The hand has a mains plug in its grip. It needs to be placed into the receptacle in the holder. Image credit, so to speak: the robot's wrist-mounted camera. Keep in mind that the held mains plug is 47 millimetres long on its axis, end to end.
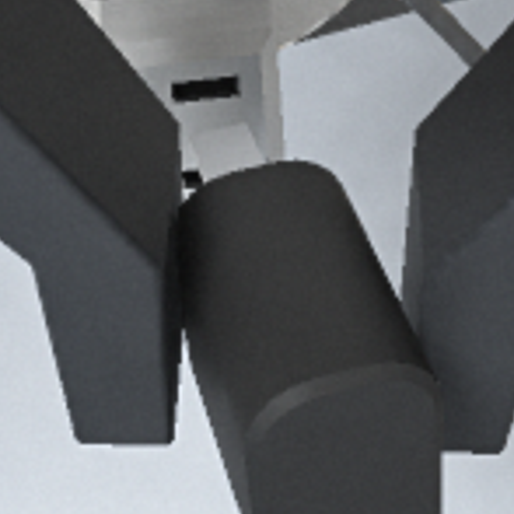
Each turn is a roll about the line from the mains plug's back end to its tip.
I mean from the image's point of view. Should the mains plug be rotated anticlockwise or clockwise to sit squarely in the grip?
clockwise
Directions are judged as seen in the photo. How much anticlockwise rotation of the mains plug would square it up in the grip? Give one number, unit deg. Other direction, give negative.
-5
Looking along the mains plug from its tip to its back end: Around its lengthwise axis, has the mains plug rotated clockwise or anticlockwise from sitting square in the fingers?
clockwise
